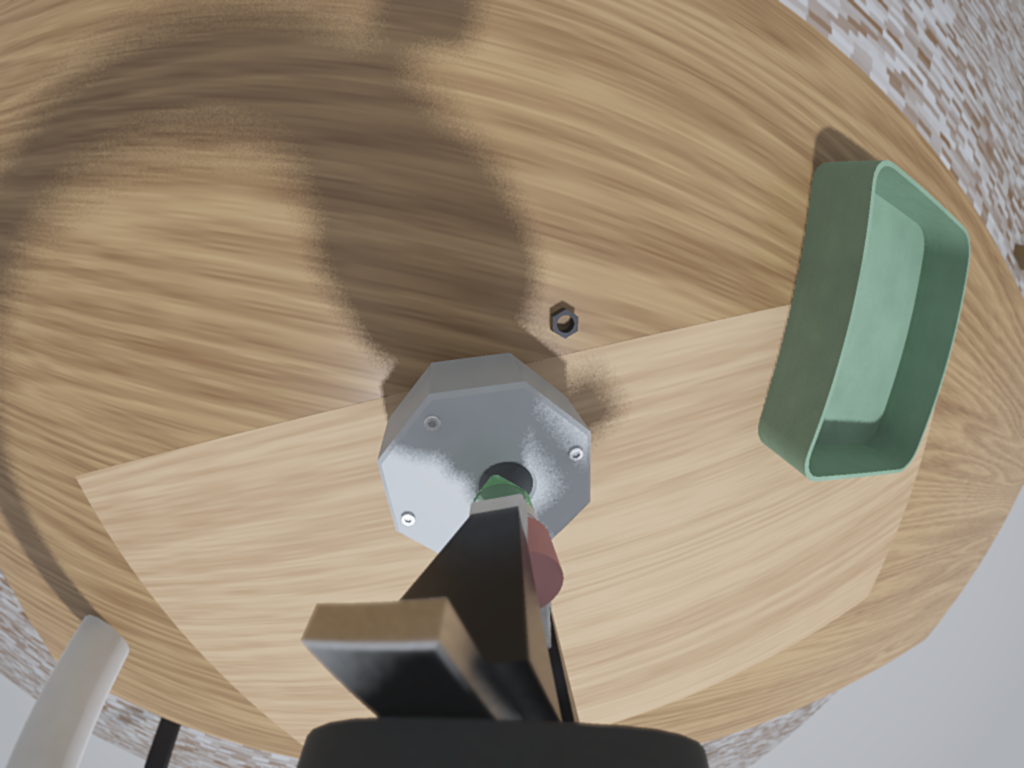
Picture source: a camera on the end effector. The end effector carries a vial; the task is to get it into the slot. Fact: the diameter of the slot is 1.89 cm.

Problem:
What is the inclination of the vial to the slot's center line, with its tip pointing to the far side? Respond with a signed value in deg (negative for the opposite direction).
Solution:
1
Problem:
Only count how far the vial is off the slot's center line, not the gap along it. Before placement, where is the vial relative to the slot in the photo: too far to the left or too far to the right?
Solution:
It's too far to the left.
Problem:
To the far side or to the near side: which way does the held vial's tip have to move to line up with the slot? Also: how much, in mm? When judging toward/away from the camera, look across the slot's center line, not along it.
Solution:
far side, 4.5 mm
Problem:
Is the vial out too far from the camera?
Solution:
No
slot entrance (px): [506, 487]
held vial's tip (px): [495, 480]
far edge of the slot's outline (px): [511, 508]
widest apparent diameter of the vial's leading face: 14 px
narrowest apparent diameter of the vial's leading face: 12 px
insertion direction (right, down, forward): [-0.15, -0.34, 0.93]
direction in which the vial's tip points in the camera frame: [-0.14, -0.32, 0.94]
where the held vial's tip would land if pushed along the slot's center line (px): [495, 478]
